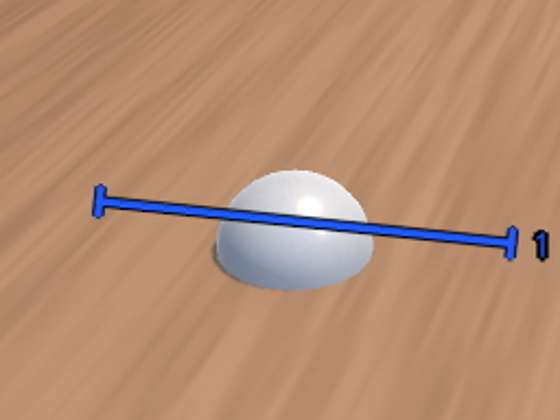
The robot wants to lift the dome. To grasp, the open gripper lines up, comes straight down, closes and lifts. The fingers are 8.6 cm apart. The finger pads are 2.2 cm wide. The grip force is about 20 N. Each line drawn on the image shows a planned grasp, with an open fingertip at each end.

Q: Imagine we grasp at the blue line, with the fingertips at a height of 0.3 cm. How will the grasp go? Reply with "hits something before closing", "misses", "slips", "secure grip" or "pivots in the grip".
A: secure grip
